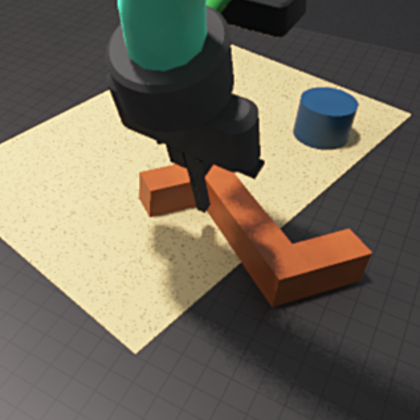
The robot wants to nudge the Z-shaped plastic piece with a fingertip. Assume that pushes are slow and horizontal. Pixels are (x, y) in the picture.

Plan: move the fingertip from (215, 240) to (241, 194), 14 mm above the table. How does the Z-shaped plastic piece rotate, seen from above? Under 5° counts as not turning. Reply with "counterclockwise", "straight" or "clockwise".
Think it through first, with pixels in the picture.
In the picture, it goes mostly up.
The center of mass is at (243, 222).
The push's line passes left of the center of mass.
Pushing up, left of the center of mass, turns it clockwise.
Answer: clockwise
